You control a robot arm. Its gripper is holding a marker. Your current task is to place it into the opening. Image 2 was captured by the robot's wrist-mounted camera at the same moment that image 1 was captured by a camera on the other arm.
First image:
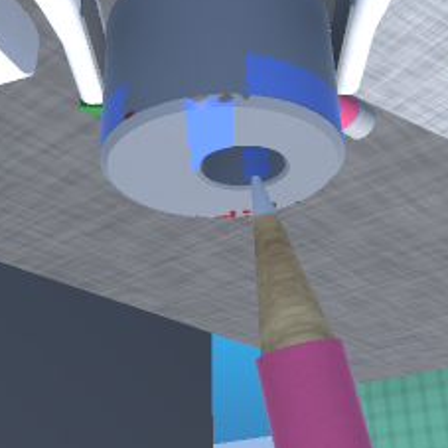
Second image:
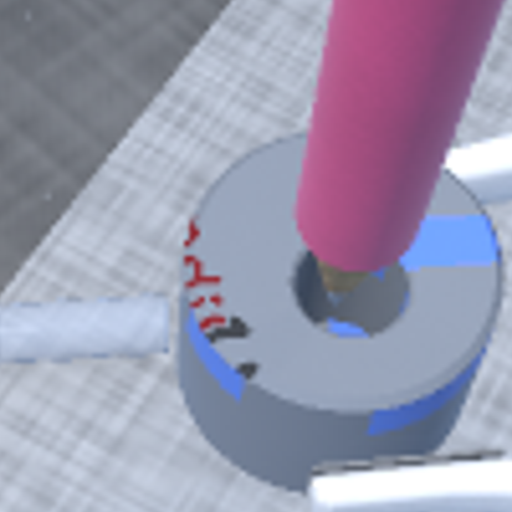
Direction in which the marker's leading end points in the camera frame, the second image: [-0.18, 0.38, 0.91]
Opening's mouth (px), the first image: x=243, y=169
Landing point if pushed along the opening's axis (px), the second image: x=334, y=299
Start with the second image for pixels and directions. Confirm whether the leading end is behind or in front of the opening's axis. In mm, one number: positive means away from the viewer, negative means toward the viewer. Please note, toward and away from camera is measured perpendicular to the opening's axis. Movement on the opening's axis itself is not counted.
-2.8
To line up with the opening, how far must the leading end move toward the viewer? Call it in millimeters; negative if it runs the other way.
-2.8
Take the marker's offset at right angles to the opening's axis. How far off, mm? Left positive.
1.8 mm
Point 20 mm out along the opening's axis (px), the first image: x=248, y=282
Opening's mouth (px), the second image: x=353, y=282
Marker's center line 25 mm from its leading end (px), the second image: x=353, y=229
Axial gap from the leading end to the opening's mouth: 0.2 mm
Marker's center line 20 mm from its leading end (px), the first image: x=282, y=287
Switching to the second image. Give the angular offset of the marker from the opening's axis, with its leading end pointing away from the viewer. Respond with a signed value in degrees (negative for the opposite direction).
+10
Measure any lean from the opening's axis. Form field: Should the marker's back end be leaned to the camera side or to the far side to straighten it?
The back end should be leaned 10° to the far side.
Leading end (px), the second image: x=335, y=298
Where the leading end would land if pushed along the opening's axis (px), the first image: x=255, y=176
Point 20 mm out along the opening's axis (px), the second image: x=372, y=201
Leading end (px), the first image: x=255, y=177
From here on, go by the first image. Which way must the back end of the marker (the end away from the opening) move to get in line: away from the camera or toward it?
Toward it
